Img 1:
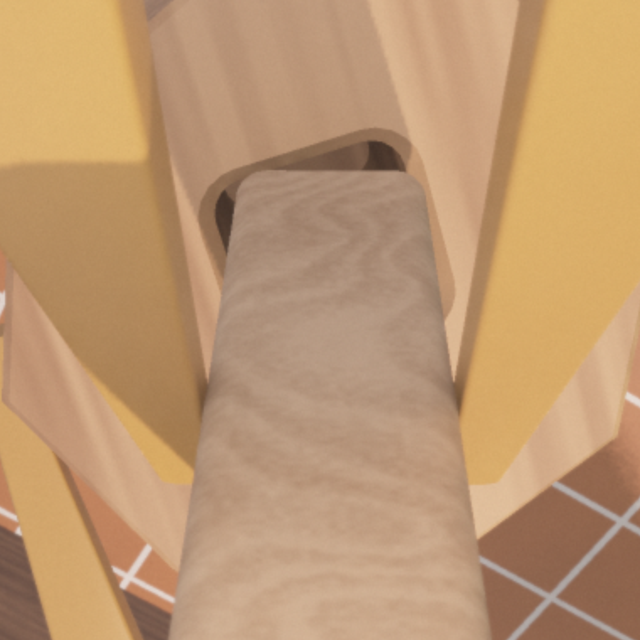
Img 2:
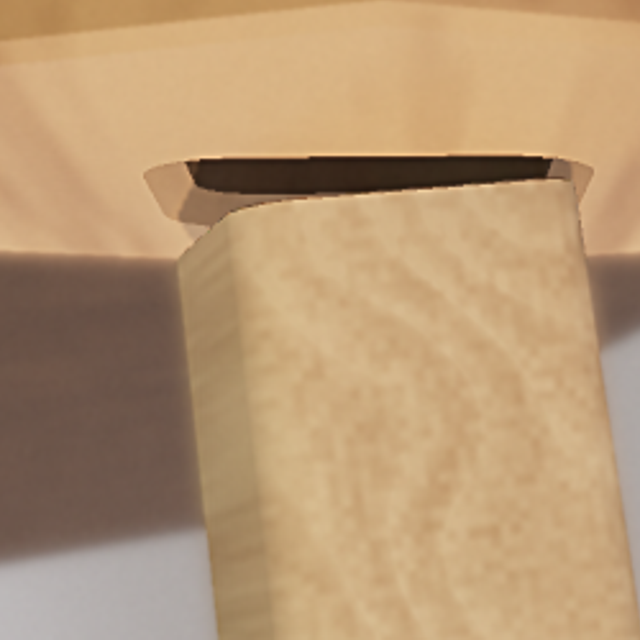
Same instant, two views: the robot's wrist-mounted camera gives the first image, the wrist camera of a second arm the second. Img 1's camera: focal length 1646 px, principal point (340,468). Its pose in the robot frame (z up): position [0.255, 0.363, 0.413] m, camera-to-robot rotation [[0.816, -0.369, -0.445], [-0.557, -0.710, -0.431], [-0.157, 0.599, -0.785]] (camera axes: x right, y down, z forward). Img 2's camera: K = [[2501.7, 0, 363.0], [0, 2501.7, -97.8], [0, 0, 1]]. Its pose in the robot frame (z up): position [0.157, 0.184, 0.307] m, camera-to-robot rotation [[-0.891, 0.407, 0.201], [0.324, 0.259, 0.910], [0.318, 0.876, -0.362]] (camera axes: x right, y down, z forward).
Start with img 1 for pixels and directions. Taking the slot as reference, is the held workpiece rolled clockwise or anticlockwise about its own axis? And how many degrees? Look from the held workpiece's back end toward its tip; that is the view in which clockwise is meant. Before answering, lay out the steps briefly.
Across its tip, its midline runs from (237,260) to (424,260)
Matched to the slot, that would run from (241,284) to (421,236)
So it's rolled about 16° clockwise
Answer: 16 deg clockwise

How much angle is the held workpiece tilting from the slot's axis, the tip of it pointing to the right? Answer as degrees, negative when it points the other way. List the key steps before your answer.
Tip at (331,260)
50 mm back along its center line: (330,518)
If it were straight, that would be at (411,494)
The difference has a component of 84.6 px to the left
At about 14.02 px/mm, that's 84.6 / 14.02 = 6.0 mm
Its back end leans asin(6.0 / 50) = 7° that way, so its tip points to the right
Answer: 7

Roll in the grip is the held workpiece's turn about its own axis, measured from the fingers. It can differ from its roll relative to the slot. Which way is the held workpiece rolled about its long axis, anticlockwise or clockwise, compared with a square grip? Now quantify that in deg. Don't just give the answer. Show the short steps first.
Across its tip, its midline runs from (237,260) to (424,260)
Square in the fingers, that would run from (237,260) to (424,260)
So it's rolled about 0°
Answer: 0 deg

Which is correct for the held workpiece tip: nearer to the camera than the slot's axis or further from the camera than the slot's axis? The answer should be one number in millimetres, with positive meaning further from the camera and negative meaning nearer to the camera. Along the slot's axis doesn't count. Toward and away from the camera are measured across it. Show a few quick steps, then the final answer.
Img 1: tip at (331,260), slot at (329,256)
Img 2: tip at (369,222), slot at (369,194)
Let g be the gap along the axis, d the offset away from img 1's camera, and s the offset to the right in img 1
s ≈ 0.0 mm
In img 1 it looks 0.4 mm out along the axis: 0.35 g + 0.94 d = 0.4
In img 2 it looks 1.4 mm out along the axis: 0.99 g - 0.16 d + 0.01 s = 1.4
Solving: g = 1.4 mm, d = -0.1 mm
Answer: -0.1
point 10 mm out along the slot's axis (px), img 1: (341,292)
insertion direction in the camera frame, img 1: [-0.12, -0.44, 0.89]
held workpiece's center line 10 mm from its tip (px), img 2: (394,413)
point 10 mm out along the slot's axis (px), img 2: (371,387)
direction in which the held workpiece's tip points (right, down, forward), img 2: [-0.13, -0.95, 0.28]
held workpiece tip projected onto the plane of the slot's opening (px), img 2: (368,195)
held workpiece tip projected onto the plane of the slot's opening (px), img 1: (329,255)
